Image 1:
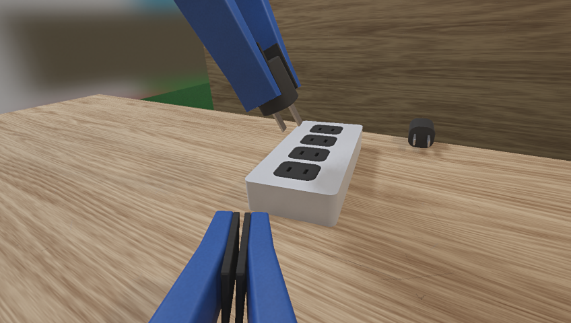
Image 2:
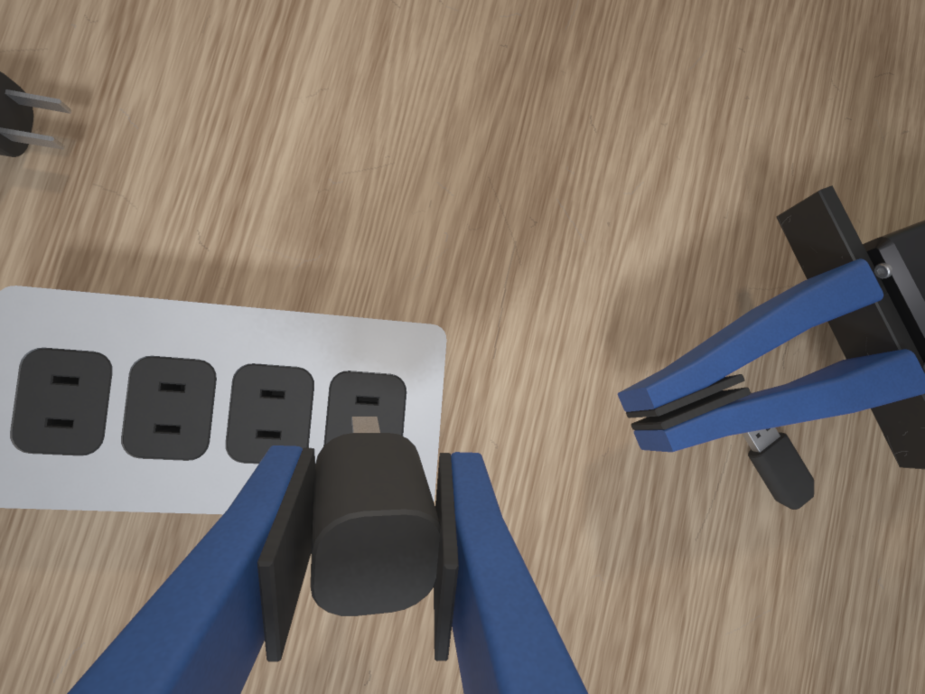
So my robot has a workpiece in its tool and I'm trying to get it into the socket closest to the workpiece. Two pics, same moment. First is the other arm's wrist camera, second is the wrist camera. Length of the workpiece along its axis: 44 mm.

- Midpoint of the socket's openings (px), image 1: (297, 170)
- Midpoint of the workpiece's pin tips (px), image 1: (292, 127)
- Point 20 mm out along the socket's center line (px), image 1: (296, 144)
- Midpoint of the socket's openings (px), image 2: (365, 420)
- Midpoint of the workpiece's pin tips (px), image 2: (362, 440)
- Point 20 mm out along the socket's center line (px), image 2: (363, 426)
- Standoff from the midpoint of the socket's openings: 0.0325 m
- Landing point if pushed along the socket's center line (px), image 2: (365, 427)
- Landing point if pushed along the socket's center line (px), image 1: (294, 169)
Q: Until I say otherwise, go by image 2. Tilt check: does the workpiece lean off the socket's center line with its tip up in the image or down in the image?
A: Up
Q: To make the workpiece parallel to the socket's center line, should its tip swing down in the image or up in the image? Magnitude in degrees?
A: Down, 24°
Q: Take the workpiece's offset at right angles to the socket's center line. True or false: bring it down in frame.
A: False
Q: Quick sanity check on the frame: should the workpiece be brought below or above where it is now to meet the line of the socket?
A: Above
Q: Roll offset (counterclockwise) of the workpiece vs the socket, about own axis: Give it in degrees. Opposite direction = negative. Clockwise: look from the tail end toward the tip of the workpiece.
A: +1
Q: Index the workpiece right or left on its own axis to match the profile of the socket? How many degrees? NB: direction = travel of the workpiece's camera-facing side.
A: Right, 1°
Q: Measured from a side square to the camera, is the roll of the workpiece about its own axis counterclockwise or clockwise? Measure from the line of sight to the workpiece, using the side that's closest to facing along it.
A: Clockwise
